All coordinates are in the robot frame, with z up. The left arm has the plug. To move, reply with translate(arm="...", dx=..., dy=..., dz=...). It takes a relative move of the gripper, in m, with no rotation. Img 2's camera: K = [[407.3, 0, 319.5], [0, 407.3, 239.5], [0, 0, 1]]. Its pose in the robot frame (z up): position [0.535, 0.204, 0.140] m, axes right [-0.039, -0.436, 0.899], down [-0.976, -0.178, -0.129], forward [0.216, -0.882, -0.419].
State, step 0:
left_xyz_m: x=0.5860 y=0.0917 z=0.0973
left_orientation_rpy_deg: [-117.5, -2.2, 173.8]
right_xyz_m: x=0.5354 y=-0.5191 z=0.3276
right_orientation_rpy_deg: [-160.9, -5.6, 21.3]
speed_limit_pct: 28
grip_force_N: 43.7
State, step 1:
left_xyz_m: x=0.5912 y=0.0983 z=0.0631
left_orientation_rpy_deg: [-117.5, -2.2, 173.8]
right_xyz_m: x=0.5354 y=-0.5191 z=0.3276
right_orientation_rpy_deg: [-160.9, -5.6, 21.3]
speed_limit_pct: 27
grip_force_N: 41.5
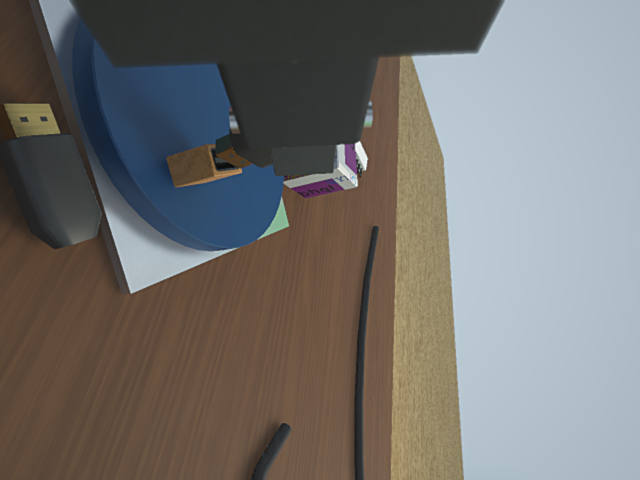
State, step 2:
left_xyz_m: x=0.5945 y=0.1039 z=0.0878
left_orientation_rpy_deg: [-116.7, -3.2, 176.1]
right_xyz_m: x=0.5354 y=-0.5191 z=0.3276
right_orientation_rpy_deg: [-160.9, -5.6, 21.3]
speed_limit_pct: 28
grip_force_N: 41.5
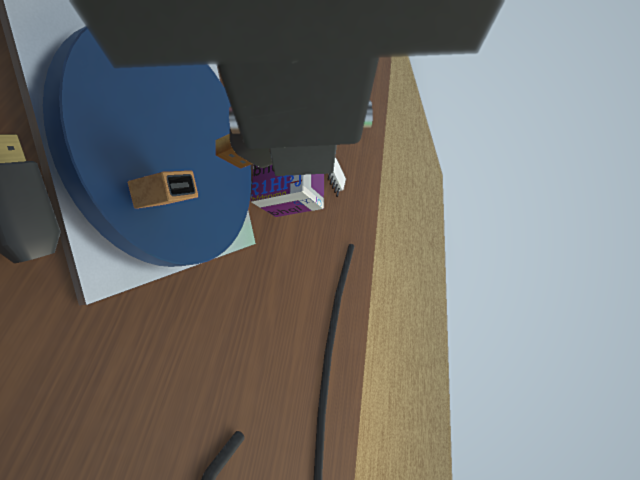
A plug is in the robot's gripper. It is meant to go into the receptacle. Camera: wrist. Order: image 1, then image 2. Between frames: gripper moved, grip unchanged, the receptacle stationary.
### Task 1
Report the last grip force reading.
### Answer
41.5 N
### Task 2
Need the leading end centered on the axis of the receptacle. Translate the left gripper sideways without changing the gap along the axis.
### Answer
translate(arm="left", dx=-0.0022, dy=-0.0086, dz=0.0000)
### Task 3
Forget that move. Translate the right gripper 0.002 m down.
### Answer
translate(arm="right", dx=0.0000, dy=0.0000, dz=-0.0020)
